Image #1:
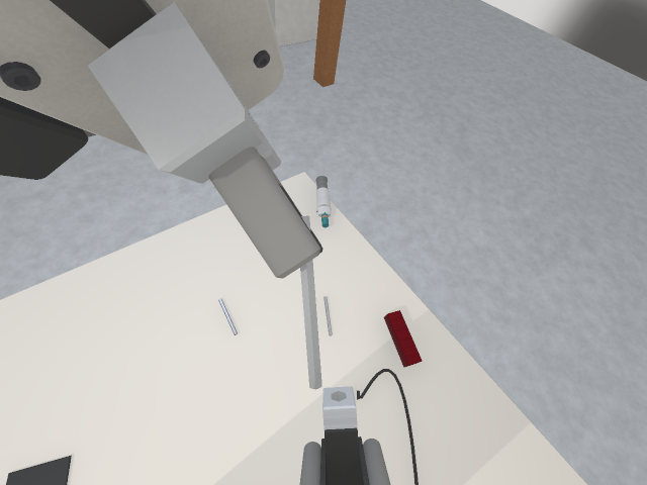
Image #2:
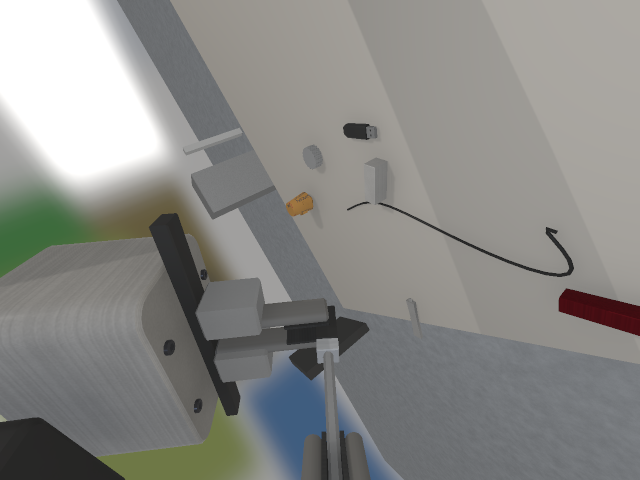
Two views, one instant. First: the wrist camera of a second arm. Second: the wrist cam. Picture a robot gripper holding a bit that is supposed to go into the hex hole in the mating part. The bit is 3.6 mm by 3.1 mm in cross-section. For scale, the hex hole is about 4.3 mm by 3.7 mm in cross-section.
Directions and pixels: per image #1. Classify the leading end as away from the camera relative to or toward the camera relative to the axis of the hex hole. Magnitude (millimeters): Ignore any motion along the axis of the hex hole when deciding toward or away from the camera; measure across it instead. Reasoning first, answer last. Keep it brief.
Image #1: leading end at (315, 385), hex hole at (338, 396)
Image #2: leading end at (328, 354), hex hole at (328, 356)
Let g be the gap along the axis, d the offset away from image #1's camera, and s the offset to the right in image #1
s ≈ -5.4 mm
In image #1 it looks 2.5 mm out along the axis: 0.84 g + 0.54 d + 0.02 s = 2.5
In image #2 it looks 0.0 mm across the axis (right is positive): 1.0 d + 0.04 s = 0.0
Solving: g = 3.0 mm, d = 0.2 mm
Answer: Away, 0.2 mm
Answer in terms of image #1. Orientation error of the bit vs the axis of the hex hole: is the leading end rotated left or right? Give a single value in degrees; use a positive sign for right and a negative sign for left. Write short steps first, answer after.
Leading end at (315, 385)
30 mm back along its center line: (306, 265)
If it were straight, that would be at (306, 265)
The difference has a component of 0.0 px right
At about 4.18 px/mm, that's 0.0 / 4.18 = 0.0 mm
Its tail end leans asin(0.0 / 30) = 0° that way
Answer: 0
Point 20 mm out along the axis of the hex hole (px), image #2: (331, 411)
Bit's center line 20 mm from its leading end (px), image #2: (331, 411)
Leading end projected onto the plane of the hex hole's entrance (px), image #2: (327, 347)
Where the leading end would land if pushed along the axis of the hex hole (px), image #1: (316, 397)
